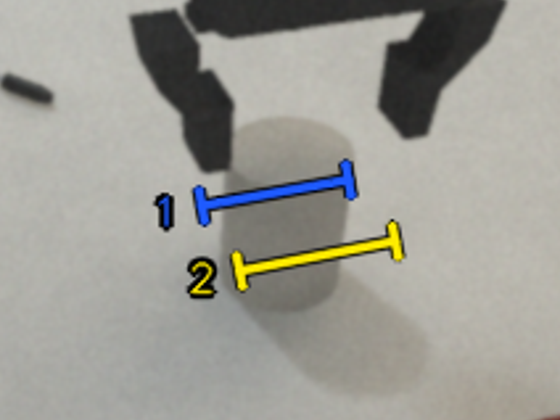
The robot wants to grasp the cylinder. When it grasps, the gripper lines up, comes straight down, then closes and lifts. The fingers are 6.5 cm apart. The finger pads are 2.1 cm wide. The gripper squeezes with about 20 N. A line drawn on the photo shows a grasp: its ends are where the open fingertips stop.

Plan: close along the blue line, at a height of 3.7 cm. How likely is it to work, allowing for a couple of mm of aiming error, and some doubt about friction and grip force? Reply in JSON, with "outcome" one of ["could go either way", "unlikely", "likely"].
{"outcome": "likely"}
